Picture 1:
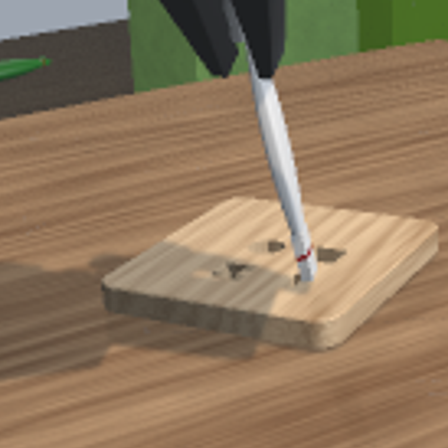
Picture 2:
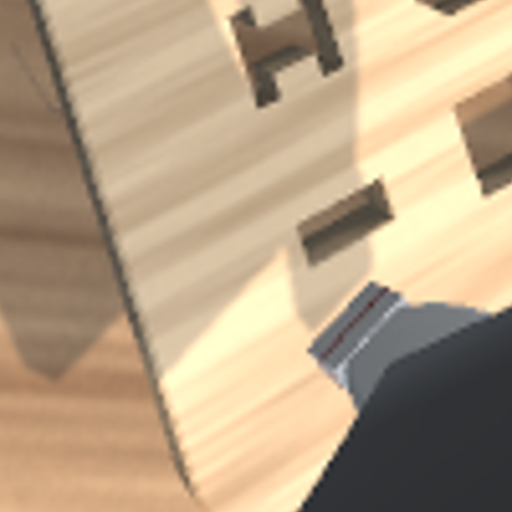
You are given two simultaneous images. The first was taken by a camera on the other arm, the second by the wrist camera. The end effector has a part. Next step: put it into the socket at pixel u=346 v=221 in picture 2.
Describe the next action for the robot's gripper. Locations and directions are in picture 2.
Swing the part's tail end 7° right and 8° down in the image, pivoting on its tip. Turn it 18° clockwise, as seen from its tail end. Shift the part 1 mm right and 7 mm up in the image. Then push it straight in.
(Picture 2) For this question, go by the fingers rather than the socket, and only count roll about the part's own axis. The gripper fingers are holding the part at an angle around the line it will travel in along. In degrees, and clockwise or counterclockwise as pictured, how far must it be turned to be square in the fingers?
12 degrees, clockwise
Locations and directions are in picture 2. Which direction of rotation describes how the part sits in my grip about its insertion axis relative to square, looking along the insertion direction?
Counterclockwise
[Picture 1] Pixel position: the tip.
(310, 275)
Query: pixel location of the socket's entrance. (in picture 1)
(292, 280)
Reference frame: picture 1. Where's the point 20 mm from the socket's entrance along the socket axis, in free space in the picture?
(287, 189)
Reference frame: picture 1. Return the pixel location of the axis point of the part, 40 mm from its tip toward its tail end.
(263, 88)
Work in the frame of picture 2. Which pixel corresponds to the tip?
(348, 326)
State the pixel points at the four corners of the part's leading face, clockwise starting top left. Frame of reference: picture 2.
(370, 279), (389, 304), (325, 374), (305, 349)
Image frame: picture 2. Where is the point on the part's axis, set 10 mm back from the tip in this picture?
(379, 346)
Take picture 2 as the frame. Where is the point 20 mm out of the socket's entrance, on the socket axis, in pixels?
(447, 287)
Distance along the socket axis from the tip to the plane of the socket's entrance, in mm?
3 mm
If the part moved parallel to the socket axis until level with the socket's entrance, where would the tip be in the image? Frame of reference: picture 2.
(334, 315)
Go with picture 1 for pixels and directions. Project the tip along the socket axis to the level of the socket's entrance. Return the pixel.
(310, 289)
